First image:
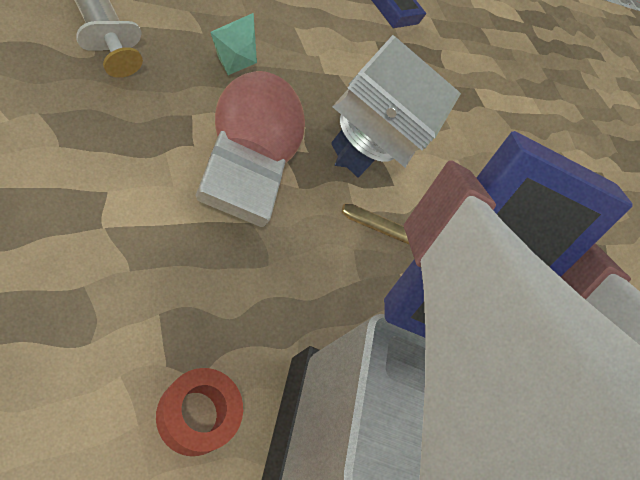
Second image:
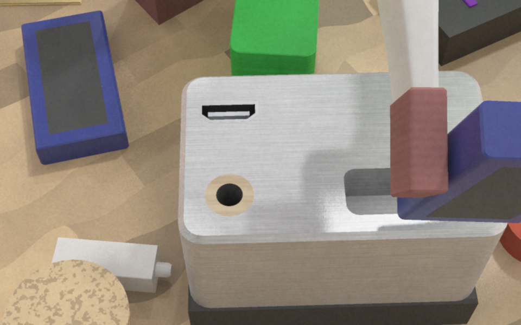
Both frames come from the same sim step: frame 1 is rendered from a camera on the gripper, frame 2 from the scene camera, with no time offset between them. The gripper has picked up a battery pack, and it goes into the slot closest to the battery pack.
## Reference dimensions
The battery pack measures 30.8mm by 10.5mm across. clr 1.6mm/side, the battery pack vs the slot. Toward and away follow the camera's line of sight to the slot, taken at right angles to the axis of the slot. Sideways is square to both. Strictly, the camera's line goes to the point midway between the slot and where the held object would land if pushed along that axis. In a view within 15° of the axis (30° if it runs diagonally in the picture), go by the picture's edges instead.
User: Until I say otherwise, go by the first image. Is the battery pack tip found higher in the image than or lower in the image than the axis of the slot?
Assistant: Higher
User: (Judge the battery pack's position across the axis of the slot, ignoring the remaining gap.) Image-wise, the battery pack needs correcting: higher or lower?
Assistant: Lower
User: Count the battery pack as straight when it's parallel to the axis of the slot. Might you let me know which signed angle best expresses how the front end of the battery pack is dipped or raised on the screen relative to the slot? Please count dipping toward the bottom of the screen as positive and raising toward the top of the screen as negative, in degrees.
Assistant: +17°
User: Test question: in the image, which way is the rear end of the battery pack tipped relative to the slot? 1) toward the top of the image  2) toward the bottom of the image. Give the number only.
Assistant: 1
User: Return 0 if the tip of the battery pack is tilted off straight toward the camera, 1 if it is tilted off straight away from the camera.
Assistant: 0
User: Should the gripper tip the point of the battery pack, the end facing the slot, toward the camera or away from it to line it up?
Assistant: Away from it
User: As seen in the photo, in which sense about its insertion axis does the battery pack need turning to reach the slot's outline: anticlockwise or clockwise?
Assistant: anticlockwise
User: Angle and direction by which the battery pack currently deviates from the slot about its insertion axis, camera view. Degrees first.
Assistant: 2° clockwise
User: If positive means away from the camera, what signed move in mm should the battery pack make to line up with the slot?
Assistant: +1.7 mm
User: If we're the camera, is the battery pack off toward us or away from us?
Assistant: toward us
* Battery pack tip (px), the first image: (430, 328)
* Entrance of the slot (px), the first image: (435, 374)
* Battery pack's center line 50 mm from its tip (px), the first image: (547, 196)
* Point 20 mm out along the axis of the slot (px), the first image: (481, 355)
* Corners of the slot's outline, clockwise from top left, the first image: (390, 332), (480, 372), (479, 415), (384, 376)
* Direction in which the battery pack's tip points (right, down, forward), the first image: [-0.43, 0.71, 0.56]
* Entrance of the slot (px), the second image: (411, 190)
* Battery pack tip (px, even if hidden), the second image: (459, 200)
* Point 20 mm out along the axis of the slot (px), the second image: (424, 146)
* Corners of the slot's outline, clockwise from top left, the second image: (342, 169), (473, 165), (482, 211), (347, 215)
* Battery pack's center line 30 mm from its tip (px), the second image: (506, 171)
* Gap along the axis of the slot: 8.8 mm
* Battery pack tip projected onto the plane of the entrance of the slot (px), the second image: (452, 218)
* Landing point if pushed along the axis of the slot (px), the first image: (412, 337)
